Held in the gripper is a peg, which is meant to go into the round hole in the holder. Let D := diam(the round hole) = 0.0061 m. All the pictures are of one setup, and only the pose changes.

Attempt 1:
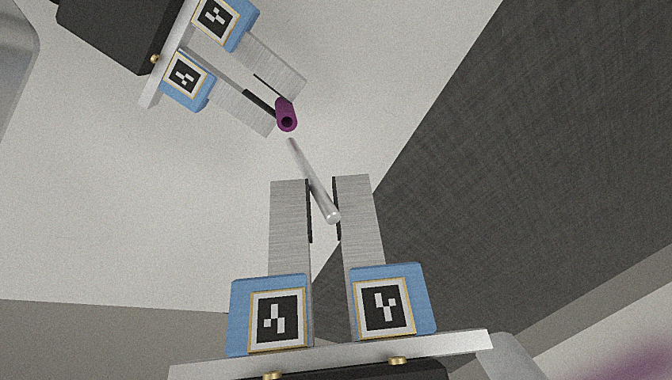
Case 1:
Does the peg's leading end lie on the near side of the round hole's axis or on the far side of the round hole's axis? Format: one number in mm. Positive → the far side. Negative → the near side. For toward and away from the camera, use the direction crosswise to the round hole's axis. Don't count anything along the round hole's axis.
11.1
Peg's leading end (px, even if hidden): (290, 141)
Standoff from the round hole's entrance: 0.5 mm

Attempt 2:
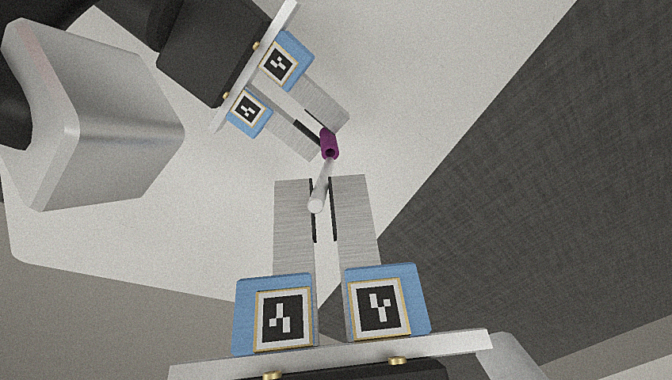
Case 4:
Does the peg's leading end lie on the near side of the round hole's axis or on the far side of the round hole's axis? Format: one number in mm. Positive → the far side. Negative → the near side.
1.7
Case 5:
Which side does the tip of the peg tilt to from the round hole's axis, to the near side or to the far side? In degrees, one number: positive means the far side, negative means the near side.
18
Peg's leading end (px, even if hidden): (329, 161)
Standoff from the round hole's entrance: 6.6 mm

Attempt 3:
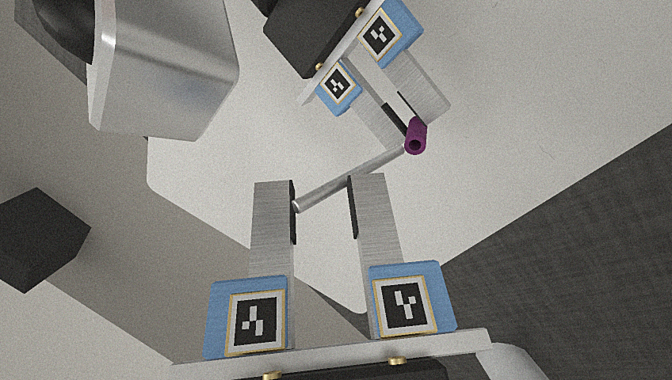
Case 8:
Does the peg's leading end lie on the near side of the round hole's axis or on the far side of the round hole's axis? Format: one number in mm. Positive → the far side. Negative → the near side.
2.4
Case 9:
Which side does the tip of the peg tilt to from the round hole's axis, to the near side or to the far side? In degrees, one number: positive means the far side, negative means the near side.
-1
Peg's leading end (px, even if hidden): (400, 149)
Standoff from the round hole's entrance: 1.5 mm
